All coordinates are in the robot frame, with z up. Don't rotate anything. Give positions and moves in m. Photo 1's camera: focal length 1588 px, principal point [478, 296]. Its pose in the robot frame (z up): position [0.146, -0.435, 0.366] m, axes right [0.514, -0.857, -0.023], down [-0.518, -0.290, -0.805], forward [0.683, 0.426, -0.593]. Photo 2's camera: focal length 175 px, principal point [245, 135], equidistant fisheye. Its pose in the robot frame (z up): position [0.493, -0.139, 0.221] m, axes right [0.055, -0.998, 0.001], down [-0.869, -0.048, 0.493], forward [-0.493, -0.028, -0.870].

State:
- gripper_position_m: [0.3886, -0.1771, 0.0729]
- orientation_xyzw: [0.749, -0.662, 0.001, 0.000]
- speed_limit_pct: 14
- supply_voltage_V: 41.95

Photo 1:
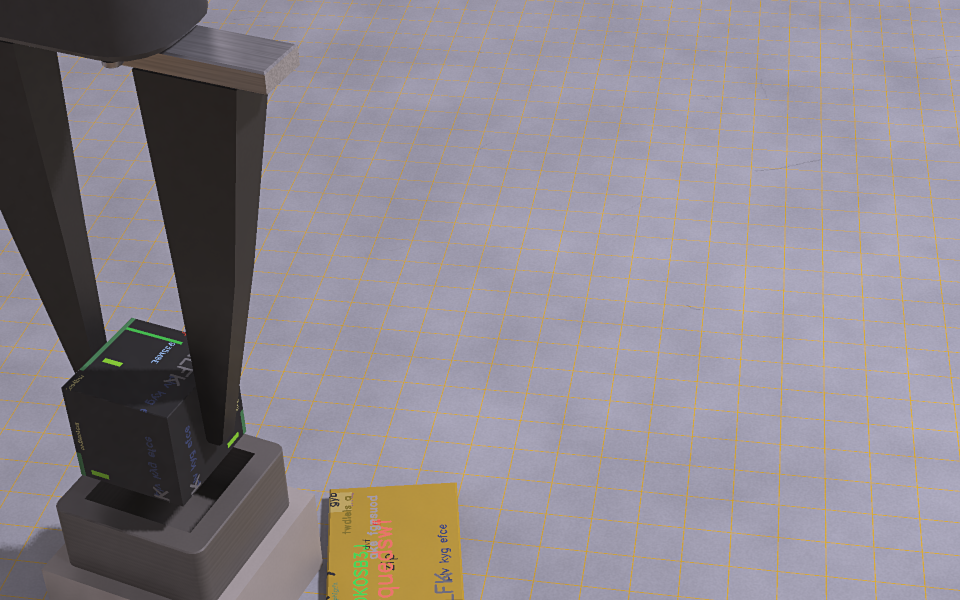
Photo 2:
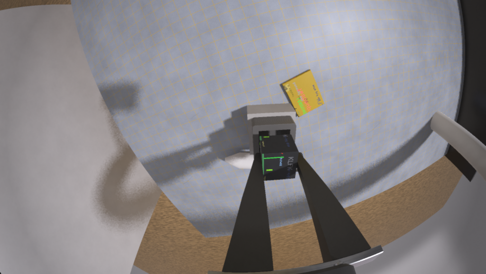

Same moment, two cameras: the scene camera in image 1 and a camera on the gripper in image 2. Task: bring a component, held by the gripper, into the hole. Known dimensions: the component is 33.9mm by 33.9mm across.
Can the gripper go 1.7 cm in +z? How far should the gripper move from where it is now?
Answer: [0.0000, 0.0000, 0.0170]
